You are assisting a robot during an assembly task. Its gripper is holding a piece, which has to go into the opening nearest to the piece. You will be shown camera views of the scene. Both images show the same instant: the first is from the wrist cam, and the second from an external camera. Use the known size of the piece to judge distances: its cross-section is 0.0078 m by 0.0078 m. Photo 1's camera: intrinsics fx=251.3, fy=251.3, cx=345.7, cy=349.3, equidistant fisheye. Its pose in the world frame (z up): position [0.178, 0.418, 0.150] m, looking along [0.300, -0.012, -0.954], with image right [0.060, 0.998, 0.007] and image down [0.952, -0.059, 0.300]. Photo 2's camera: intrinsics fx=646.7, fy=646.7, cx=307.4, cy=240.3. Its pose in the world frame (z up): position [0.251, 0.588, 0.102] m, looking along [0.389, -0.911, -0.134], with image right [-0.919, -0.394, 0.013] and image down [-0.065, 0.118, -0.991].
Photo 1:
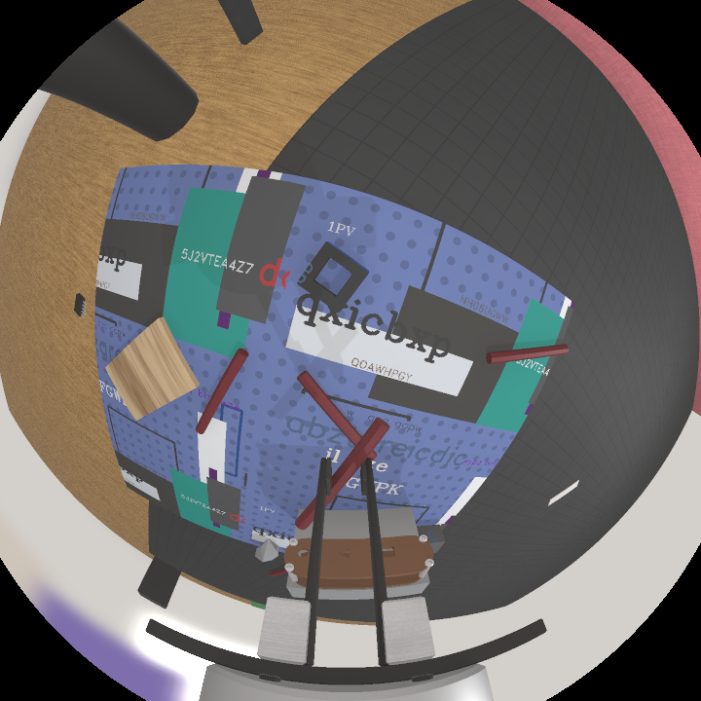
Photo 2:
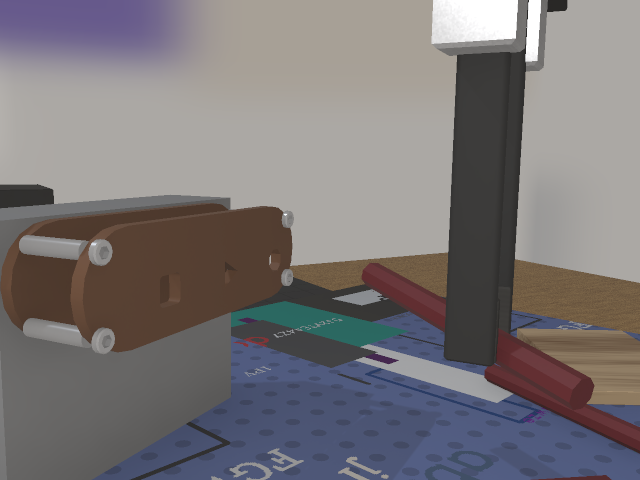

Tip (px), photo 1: (300, 524)
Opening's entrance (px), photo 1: (303, 552)
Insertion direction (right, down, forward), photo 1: [0.00, 0.95, 0.30]
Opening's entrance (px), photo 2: (275, 260)
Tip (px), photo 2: (371, 273)
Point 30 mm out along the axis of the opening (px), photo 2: (350, 267)
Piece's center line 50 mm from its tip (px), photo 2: (476, 333)
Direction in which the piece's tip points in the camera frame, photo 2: [-0.49, -0.29, 0.82]
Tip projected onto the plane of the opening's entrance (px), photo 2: (271, 263)
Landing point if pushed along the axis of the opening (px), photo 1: (307, 551)

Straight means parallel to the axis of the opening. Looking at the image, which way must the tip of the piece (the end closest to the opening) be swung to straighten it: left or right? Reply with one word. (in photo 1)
right

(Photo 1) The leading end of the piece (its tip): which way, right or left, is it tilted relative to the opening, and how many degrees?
Left, 34°

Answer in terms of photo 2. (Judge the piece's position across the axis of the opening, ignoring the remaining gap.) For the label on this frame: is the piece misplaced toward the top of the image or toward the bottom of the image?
Bottom

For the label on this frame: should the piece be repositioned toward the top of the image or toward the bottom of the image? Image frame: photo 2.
Top
